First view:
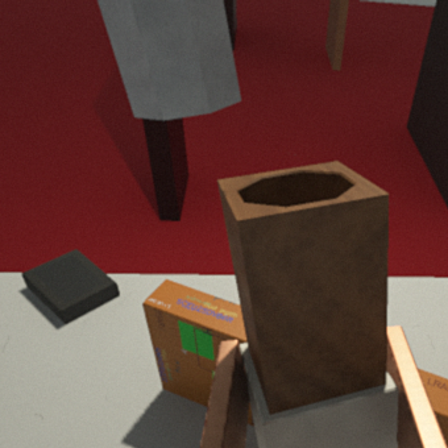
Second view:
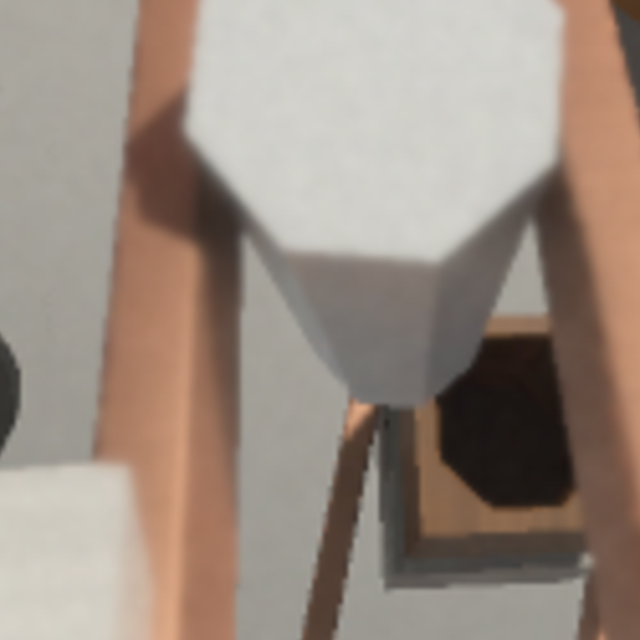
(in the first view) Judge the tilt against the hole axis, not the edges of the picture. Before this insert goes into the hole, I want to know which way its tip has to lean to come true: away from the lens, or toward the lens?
Toward the lens

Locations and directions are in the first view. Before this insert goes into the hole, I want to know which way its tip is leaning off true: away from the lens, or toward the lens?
Away from the lens

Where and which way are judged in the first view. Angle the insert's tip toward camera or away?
toward

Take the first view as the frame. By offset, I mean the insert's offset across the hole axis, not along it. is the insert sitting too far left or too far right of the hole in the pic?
too far left

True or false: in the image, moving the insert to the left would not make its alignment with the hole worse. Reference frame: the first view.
False

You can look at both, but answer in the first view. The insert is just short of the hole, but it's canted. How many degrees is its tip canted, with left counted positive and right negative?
-2°

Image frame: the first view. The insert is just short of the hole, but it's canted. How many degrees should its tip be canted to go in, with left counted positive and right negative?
+2°

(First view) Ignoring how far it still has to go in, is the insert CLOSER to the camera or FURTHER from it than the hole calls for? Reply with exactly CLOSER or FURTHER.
FURTHER
